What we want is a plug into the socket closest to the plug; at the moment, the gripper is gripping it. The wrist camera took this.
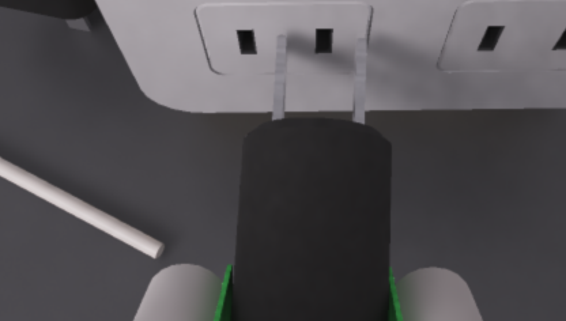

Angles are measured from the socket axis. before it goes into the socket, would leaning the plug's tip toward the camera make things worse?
yes
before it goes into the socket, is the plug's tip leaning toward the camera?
yes
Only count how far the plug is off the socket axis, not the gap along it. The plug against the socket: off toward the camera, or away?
toward the camera
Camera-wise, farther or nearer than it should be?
Nearer
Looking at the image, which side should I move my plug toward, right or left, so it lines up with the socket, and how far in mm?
Left, 6 mm
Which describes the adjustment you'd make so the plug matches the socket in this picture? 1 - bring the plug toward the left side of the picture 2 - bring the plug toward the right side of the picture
1
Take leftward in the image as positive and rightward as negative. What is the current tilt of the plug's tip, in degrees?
-3.3°
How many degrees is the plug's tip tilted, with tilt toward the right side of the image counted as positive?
3.3°
